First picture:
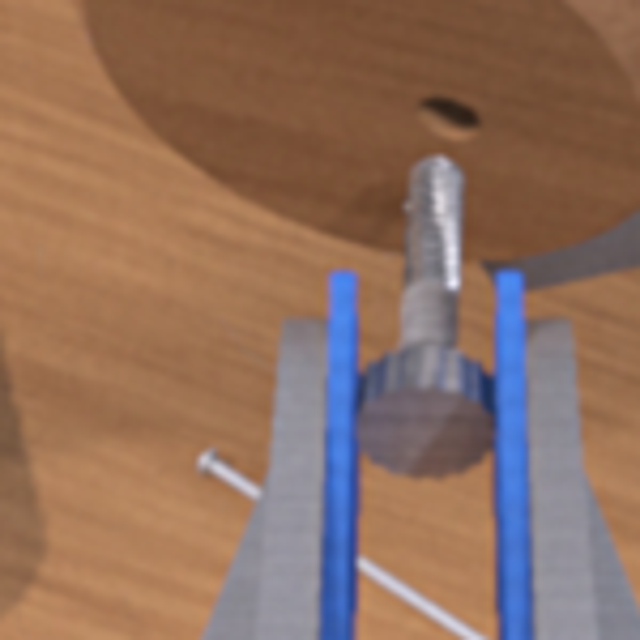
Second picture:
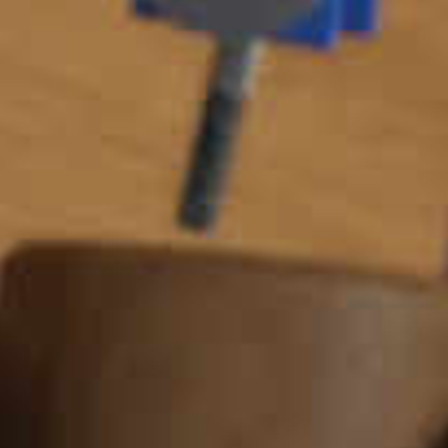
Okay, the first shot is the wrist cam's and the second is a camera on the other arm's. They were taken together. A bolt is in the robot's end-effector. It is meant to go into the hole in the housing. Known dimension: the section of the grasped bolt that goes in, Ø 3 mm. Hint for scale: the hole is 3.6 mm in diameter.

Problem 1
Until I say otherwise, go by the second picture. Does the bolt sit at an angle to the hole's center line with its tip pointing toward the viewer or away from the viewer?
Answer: away

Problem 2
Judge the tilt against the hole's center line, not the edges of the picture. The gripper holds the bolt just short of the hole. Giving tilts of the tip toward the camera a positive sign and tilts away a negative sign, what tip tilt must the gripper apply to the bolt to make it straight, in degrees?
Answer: +18°

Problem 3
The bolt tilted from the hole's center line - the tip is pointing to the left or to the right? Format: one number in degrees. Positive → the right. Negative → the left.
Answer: -7

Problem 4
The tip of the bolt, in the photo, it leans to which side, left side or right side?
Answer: left

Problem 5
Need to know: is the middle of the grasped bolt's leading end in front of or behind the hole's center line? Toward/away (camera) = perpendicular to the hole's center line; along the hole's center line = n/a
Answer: behind
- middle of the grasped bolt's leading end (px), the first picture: (436, 177)
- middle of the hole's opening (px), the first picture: (448, 117)
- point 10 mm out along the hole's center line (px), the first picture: (394, 269)
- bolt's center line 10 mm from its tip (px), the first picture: (430, 311)
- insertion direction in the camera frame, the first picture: [0.29, -0.80, 0.53]
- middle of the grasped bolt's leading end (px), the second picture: (194, 228)
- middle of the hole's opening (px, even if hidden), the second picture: (234, 264)
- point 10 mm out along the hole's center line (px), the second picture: (251, 105)
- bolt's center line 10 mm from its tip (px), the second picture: (230, 74)
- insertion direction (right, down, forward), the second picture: [-0.10, 0.99, -0.02]
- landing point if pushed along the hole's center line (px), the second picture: (191, 261)
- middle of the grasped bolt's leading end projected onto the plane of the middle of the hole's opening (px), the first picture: (447, 147)

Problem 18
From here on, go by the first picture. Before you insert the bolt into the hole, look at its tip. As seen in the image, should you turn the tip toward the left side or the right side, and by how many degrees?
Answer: The right side, 12 degrees
